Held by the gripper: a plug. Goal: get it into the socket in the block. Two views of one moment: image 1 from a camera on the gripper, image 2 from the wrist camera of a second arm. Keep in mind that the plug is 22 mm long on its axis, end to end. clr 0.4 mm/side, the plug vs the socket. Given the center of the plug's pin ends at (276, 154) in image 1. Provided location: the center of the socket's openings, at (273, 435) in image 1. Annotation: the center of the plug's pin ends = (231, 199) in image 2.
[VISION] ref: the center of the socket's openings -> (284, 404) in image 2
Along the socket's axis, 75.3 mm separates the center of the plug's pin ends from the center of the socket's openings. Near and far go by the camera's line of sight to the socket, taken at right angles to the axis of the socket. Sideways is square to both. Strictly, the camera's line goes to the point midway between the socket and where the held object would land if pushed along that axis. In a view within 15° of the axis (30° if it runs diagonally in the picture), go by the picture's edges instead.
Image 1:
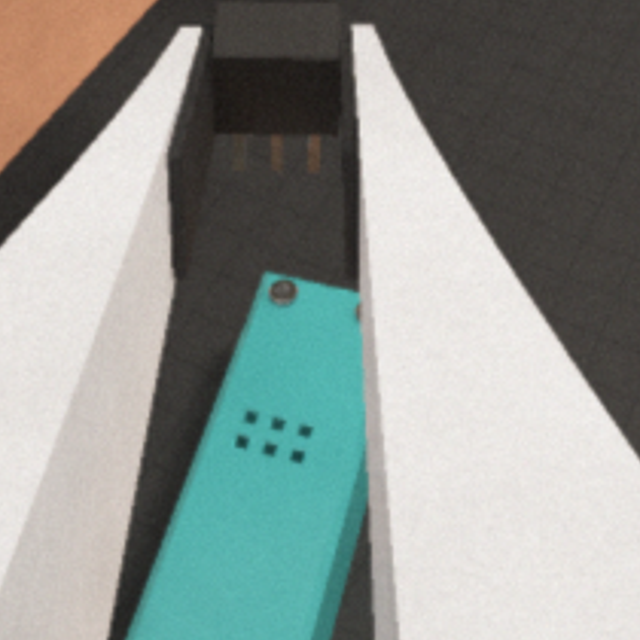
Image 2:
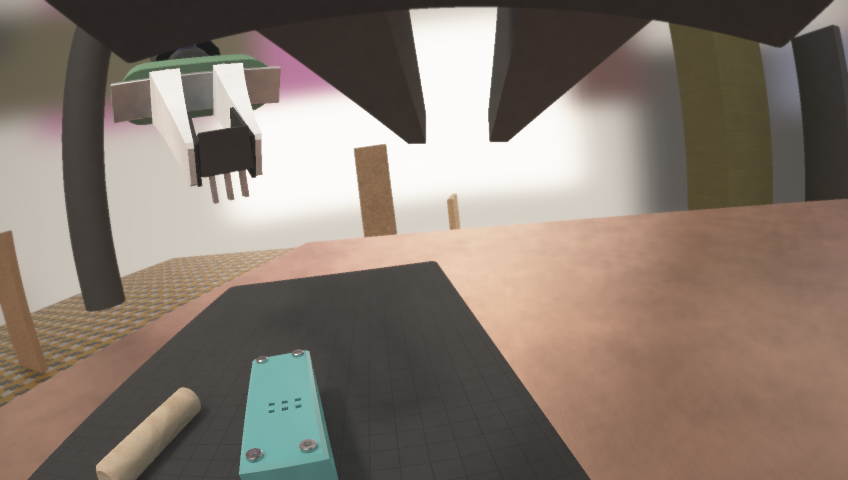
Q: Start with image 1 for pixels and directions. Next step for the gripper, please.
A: Swing the plug's upper end 2° left and 4° closer to the camera, pivoting on its bottom. Turn it 16° clockwise, as seen from its upper end. Shift the plug 2.8 mm left and 0.9 mm farther from the camera. Then guide it straight in.
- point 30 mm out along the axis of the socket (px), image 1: (267, 338)
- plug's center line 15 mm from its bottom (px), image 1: (277, 72)
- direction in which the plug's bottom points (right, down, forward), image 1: [-0.01, 0.78, 0.63]
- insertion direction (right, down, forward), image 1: [0.02, 0.73, 0.68]
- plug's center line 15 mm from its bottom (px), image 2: (224, 153)
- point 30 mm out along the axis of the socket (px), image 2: (265, 330)
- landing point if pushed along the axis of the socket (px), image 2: (277, 406)
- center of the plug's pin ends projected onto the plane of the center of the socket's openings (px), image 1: (289, 439)
